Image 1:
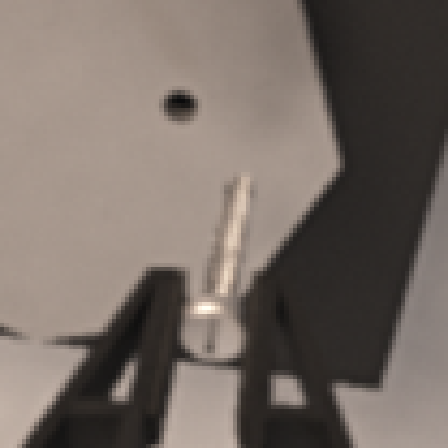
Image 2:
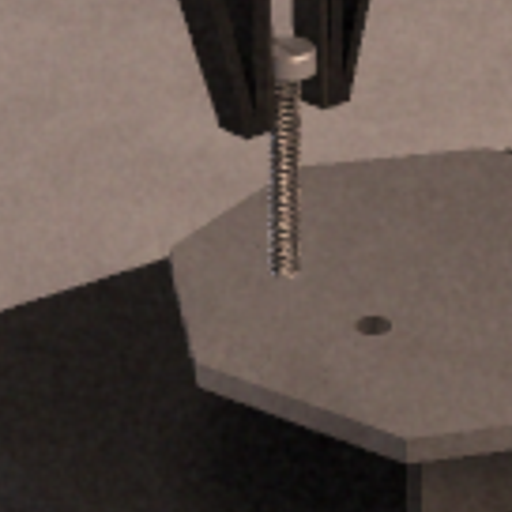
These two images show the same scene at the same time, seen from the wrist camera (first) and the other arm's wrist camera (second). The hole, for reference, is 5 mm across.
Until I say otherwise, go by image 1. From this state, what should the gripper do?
Move the held object 10.0 mm to the left and 5.1 mm toward the viewer. Then guide it straight in.
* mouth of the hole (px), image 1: (180, 106)
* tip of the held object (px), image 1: (239, 186)
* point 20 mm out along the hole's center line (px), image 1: (159, 188)
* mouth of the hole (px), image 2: (372, 325)
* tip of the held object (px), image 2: (284, 271)
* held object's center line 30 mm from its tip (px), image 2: (285, 53)
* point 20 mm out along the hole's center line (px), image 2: (371, 188)
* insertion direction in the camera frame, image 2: [0.01, 0.89, 0.46]
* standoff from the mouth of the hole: 8.7 mm
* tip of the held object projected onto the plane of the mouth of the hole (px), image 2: (286, 329)
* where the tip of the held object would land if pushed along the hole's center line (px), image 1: (245, 152)
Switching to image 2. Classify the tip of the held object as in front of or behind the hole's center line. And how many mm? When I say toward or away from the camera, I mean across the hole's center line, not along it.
in front, 0.7 mm
